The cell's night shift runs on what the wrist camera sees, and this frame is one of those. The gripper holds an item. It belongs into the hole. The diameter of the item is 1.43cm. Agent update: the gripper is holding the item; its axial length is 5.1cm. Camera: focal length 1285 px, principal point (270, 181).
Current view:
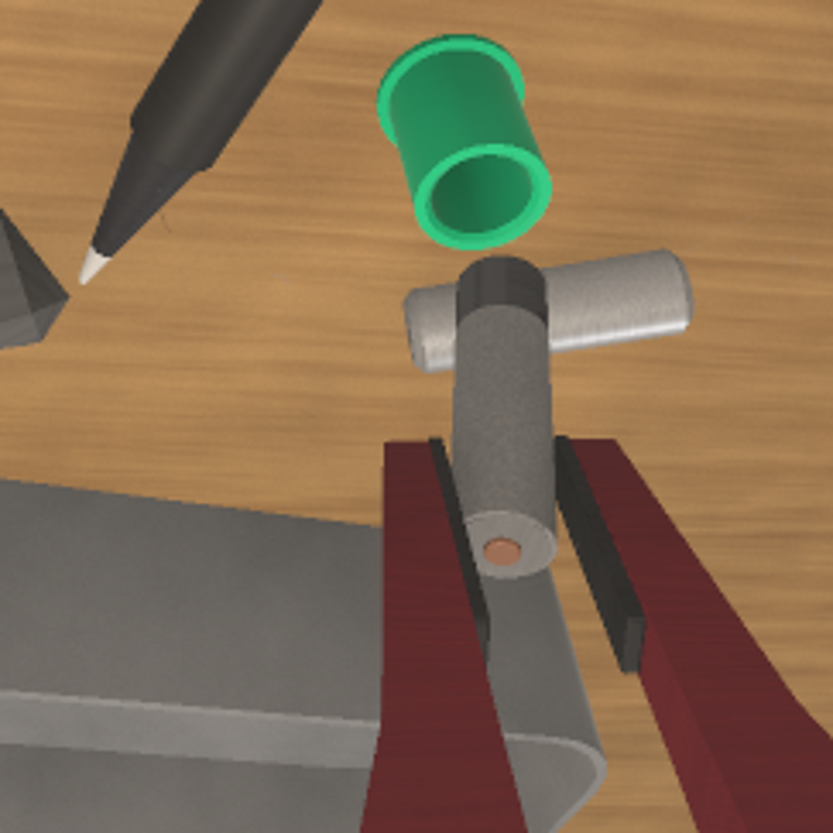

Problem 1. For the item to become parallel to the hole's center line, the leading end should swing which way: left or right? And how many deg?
12 deg left

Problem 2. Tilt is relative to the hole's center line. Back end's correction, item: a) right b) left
a

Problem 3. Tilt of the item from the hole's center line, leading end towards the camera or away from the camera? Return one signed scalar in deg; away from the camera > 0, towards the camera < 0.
+5

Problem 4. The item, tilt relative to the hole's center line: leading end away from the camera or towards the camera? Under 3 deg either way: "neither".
Away

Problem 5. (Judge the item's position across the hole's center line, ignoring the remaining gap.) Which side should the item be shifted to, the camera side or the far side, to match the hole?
The camera side, 9.7 mm.

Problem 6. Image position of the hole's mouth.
(483, 199)

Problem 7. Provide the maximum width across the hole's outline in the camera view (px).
104

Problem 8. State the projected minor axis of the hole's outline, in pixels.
75

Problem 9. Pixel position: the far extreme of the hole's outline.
(494, 234)

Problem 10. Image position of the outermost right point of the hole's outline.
(533, 183)

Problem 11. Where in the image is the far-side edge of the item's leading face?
(511, 317)

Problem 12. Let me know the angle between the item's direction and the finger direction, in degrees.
20

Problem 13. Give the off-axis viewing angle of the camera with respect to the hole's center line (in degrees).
43

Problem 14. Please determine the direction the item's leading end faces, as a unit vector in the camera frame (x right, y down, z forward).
[0.14, -0.62, 0.77]

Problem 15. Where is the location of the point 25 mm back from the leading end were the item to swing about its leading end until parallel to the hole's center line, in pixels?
(539, 405)

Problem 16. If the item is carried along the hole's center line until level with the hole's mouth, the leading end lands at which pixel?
(487, 242)

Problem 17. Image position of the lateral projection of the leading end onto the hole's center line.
(497, 242)
